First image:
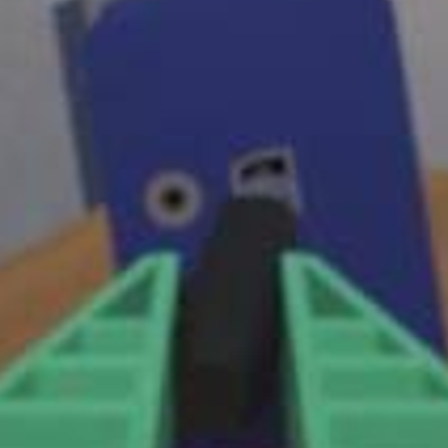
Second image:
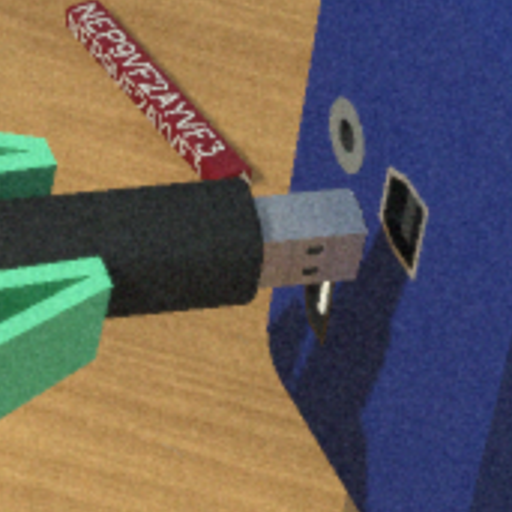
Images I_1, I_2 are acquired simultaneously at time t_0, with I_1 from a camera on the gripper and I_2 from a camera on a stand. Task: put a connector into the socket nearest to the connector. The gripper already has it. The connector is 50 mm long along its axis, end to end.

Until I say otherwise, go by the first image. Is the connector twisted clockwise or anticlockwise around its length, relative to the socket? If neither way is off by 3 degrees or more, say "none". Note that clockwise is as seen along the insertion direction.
clockwise
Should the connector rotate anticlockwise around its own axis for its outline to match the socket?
yes
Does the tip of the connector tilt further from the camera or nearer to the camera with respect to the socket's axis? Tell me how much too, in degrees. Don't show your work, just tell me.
3 degrees nearer
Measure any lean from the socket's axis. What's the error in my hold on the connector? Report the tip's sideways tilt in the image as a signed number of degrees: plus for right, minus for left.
9°
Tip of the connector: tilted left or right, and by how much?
Right by 9°
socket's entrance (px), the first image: (265, 184)
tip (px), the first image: (268, 199)
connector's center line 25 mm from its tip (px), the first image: (244, 281)
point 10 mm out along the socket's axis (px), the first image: (267, 209)
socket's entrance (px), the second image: (402, 218)
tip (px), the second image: (355, 229)
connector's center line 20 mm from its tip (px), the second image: (176, 247)
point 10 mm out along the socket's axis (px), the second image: (319, 234)
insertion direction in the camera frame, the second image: [0.93, -0.20, 0.30]
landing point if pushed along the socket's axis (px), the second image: (403, 220)
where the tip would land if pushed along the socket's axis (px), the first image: (266, 185)
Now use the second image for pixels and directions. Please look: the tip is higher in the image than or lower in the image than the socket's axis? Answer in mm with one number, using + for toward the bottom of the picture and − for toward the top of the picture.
0.3
